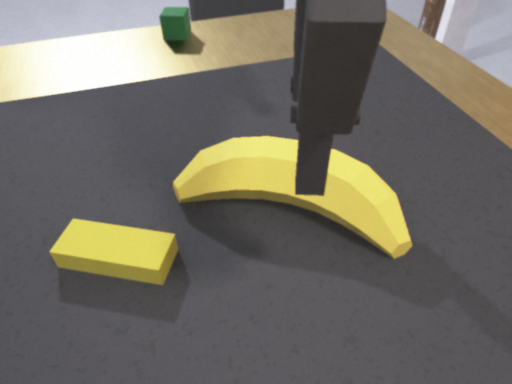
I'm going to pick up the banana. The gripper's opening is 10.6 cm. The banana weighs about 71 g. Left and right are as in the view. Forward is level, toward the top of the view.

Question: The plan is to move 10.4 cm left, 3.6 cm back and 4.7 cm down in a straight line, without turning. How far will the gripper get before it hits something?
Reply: All the way
